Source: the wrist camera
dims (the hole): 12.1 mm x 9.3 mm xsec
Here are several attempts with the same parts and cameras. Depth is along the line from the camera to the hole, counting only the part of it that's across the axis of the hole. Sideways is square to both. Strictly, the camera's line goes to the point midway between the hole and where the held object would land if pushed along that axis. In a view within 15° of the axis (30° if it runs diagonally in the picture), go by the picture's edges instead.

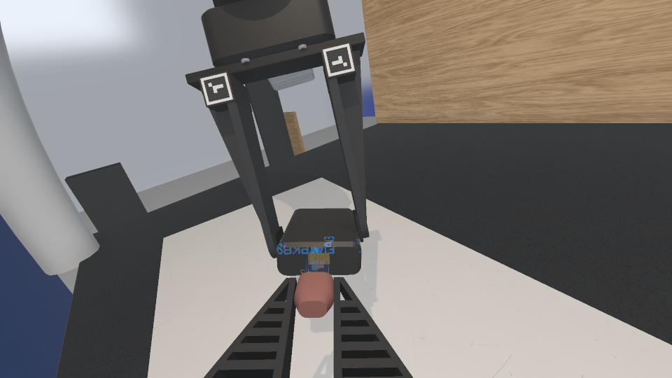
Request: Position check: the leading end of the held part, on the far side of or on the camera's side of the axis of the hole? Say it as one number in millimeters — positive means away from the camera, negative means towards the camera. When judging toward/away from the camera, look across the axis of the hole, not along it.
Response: 0.0

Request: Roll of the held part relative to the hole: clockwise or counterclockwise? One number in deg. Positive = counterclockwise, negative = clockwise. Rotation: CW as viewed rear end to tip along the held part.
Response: 0.0

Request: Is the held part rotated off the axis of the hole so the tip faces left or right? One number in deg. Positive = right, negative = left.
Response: 0.0

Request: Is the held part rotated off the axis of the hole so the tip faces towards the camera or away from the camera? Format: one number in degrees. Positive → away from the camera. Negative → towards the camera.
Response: 0.0
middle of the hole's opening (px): (318, 258)
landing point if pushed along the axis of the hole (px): (318, 258)

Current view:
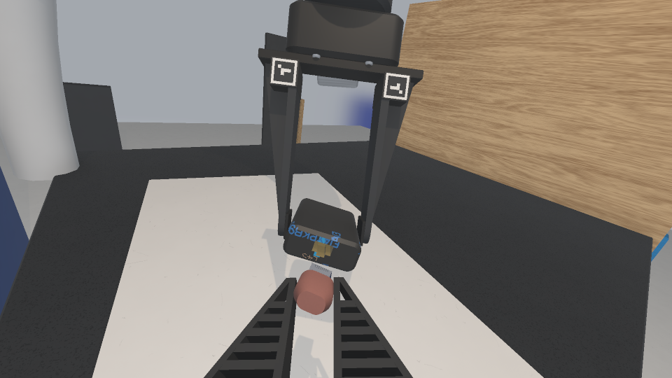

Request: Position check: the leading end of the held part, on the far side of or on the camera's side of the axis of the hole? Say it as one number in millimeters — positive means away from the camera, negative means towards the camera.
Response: 1.8

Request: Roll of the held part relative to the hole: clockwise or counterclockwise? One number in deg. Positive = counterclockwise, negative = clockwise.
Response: -4.2

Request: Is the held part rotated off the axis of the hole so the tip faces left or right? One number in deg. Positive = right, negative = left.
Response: 3.6

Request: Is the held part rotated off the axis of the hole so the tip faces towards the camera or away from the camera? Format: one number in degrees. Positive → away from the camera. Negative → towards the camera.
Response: 10.9
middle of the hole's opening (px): (322, 248)
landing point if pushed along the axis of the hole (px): (321, 251)

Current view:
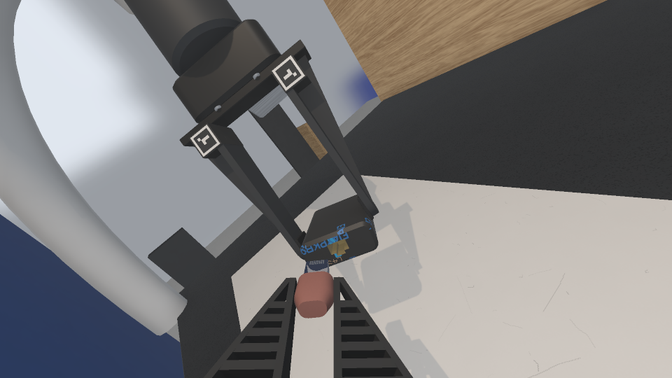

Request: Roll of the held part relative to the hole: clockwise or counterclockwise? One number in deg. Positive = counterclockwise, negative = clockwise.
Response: -17.6

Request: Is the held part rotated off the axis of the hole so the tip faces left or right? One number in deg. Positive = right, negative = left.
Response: -3.1

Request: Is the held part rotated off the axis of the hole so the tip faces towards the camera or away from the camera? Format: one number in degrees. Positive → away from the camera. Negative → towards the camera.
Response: 1.9
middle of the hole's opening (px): (338, 246)
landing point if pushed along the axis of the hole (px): (322, 245)

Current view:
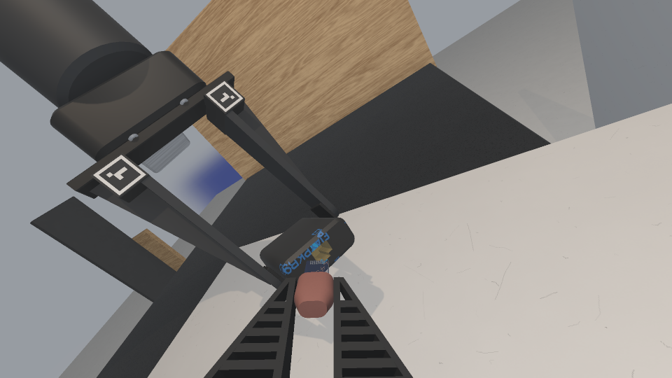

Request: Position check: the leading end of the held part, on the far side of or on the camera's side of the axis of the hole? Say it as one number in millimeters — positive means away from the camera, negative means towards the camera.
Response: -5.2

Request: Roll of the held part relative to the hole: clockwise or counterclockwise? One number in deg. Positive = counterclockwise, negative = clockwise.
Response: -29.4

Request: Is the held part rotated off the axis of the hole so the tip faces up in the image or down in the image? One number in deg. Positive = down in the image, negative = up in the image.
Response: -28.2

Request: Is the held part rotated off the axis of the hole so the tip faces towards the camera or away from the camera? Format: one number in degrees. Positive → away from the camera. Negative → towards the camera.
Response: 19.8
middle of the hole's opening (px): (322, 251)
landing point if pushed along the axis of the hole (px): (309, 262)

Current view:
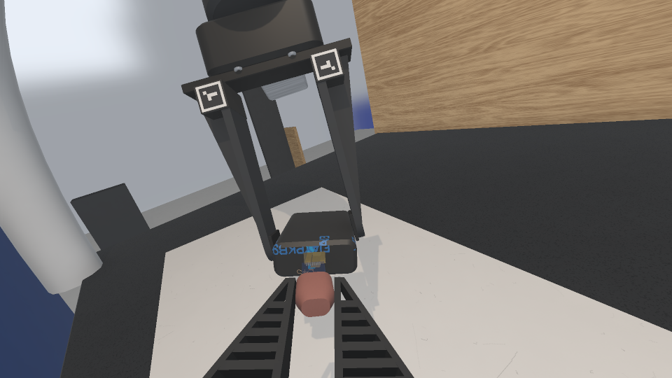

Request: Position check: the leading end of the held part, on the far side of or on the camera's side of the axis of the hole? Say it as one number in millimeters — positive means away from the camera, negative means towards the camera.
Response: 1.5

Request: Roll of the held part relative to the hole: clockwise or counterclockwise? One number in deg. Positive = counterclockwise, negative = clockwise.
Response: -1.5

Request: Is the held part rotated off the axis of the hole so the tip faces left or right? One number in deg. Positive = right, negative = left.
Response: -6.4

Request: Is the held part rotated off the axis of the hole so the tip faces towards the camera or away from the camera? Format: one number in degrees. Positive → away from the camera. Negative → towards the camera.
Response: 1.2
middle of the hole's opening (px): (314, 257)
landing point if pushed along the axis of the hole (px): (314, 260)
